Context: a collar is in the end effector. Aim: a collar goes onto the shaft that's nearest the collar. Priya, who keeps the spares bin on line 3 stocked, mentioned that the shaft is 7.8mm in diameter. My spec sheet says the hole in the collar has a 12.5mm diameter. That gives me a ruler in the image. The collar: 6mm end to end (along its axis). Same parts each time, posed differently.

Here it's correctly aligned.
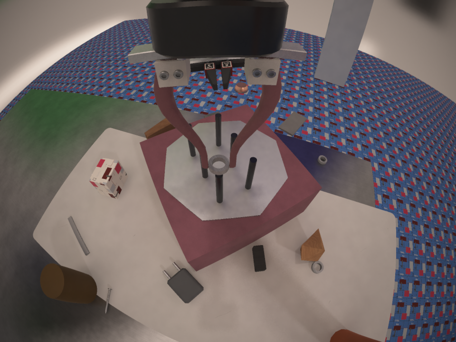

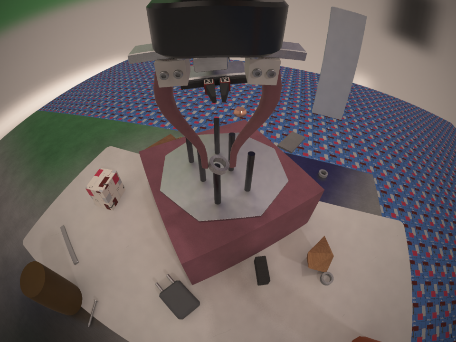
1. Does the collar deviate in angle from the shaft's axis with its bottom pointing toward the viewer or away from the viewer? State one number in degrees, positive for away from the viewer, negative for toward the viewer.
6

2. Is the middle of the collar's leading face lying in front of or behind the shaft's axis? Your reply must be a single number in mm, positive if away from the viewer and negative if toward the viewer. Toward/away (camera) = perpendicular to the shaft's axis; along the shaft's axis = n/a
-4.9

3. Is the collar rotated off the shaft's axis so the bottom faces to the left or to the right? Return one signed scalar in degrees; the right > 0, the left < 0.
-19

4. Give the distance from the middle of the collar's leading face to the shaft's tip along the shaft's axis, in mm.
3.4 mm

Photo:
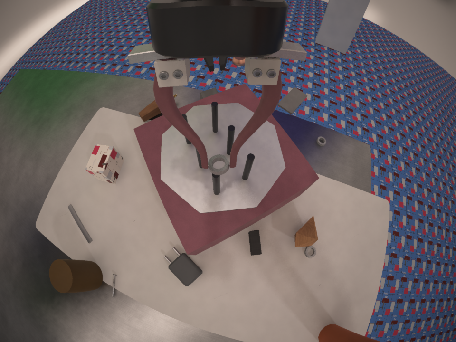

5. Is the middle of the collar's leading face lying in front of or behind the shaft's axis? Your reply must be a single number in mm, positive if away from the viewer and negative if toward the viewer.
3.1

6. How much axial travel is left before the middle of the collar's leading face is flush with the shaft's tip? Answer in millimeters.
Can't tell exactly from this far: roughly 1 to 22 mm. A closer look would help.

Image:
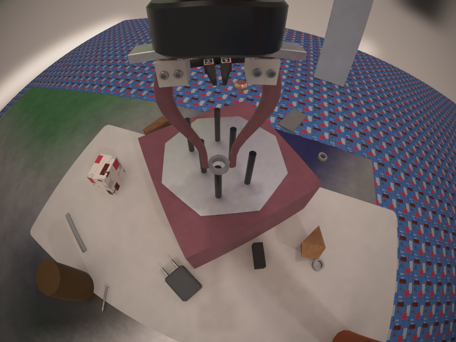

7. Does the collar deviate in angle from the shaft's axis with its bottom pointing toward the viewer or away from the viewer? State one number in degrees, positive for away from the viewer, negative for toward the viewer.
0

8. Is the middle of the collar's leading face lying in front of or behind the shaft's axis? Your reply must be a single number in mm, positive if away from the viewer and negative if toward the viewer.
-2.8

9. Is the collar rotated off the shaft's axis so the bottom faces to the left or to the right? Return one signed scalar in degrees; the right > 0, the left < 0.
-2

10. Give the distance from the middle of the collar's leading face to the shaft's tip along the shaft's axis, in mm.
6.9 mm
